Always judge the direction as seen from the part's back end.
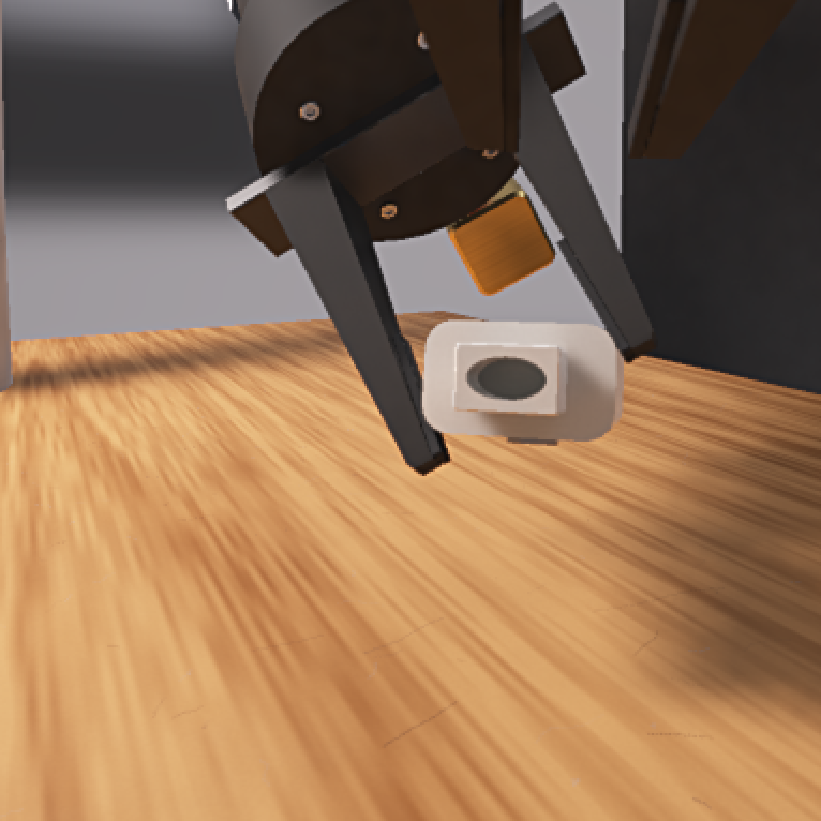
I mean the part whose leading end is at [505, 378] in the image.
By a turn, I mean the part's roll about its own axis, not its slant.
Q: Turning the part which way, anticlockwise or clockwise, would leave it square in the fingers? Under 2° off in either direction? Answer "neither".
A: clockwise
